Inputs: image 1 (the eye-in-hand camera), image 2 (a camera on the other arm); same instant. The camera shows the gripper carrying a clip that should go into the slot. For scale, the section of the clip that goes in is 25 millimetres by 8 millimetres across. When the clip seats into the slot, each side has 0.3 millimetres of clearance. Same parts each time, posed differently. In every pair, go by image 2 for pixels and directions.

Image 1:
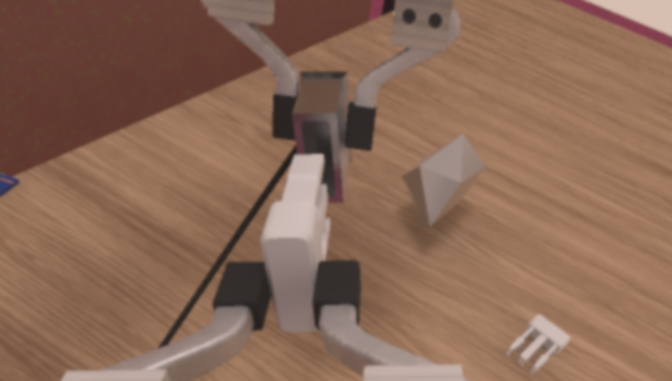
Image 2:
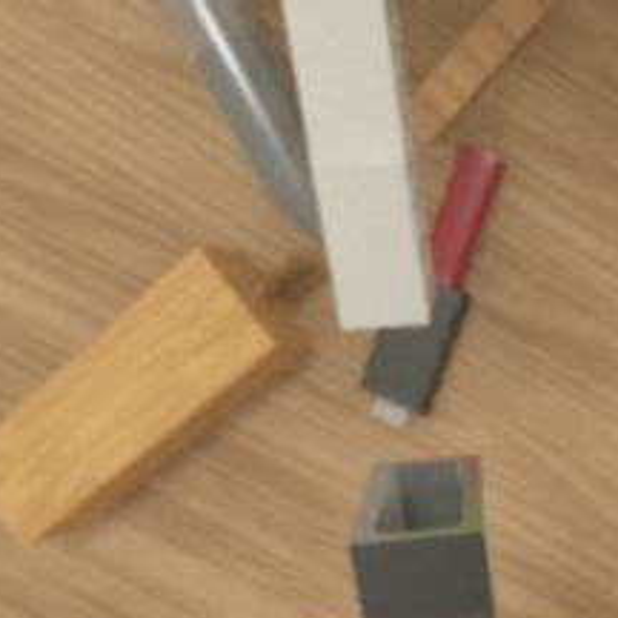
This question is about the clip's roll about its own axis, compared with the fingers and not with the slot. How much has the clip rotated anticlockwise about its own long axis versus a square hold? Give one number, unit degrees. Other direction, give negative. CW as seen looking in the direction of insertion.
0.0

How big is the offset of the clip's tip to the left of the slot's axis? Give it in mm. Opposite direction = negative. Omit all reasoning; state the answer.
0.0

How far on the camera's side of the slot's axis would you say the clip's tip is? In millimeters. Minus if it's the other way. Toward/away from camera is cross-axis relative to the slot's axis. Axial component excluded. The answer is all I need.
0.0

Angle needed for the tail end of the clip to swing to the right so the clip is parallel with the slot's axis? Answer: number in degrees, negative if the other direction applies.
0.0

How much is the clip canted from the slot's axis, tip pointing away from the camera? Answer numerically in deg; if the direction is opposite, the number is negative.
0.0

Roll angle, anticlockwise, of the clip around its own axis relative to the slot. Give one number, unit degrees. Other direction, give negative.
0.0
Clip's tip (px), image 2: (393, 310)
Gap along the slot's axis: 19.1 mm

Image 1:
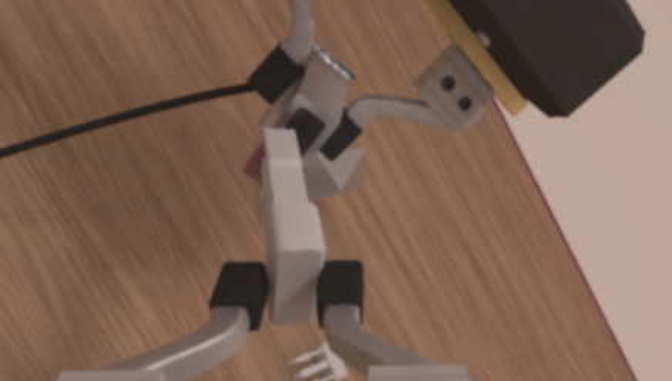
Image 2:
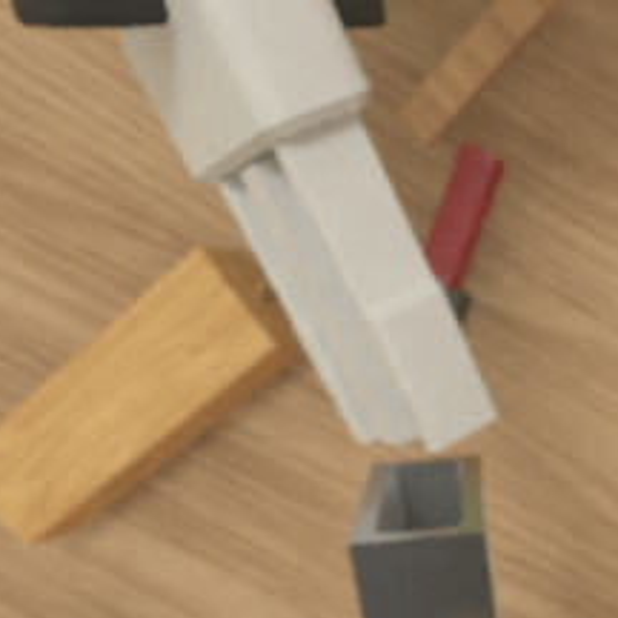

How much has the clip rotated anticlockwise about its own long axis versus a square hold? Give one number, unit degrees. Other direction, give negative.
-13.2

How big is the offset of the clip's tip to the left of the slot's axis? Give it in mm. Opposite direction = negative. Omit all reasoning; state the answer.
-1.2

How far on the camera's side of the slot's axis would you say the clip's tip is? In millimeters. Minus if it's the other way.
-2.4

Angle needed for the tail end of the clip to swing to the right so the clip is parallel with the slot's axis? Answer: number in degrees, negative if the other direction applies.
+18.3

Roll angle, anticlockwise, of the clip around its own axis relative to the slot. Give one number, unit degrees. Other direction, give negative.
+27.4
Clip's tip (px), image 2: (423, 430)
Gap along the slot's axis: 6.3 mm

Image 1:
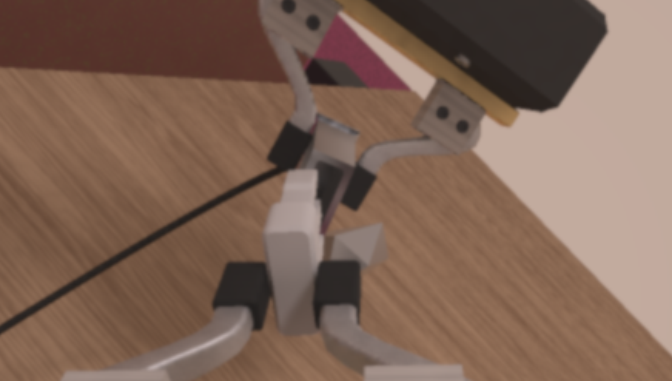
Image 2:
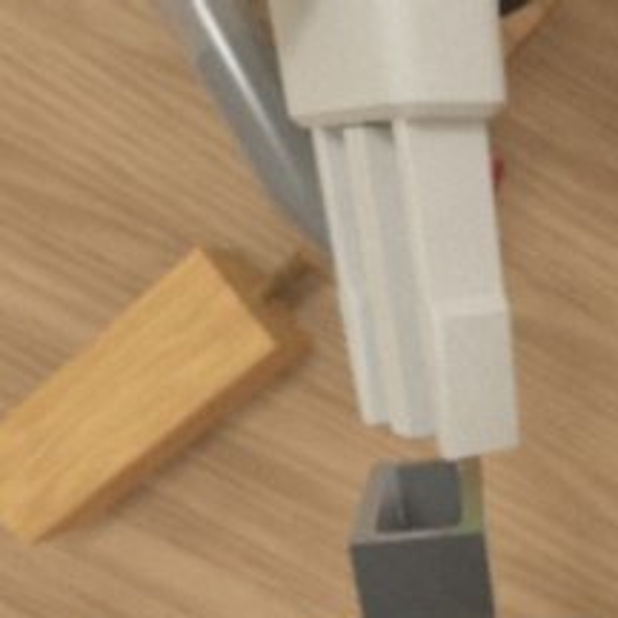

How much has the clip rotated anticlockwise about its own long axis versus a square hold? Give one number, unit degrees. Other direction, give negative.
+0.2

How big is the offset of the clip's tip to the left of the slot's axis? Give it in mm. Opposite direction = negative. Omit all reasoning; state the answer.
-2.6

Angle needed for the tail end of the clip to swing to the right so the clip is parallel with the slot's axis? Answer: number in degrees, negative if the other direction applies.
-0.2

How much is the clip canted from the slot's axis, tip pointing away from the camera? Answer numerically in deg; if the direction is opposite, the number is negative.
+0.1

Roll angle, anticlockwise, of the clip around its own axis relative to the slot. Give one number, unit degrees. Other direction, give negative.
+26.2
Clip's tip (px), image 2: (437, 432)
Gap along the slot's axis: 6.6 mm
